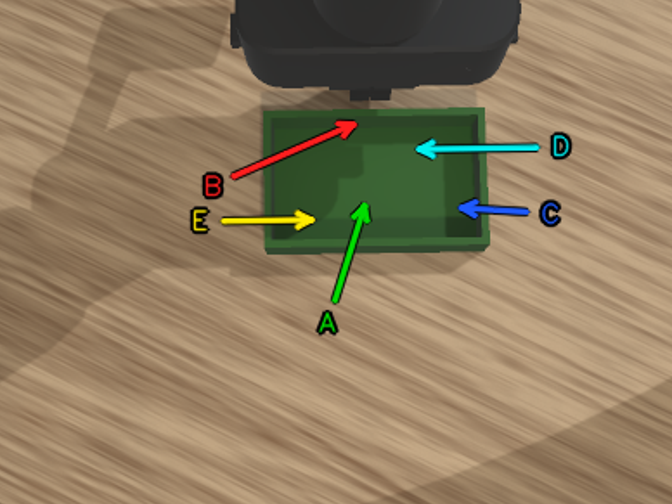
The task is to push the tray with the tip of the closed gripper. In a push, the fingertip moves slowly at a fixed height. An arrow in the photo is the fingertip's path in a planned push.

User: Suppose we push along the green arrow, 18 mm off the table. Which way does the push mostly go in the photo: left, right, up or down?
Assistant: up

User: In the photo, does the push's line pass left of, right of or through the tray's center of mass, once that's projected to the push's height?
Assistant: Through it

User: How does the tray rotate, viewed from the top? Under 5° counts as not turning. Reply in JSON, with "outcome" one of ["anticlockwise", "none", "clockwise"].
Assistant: {"outcome": "none"}
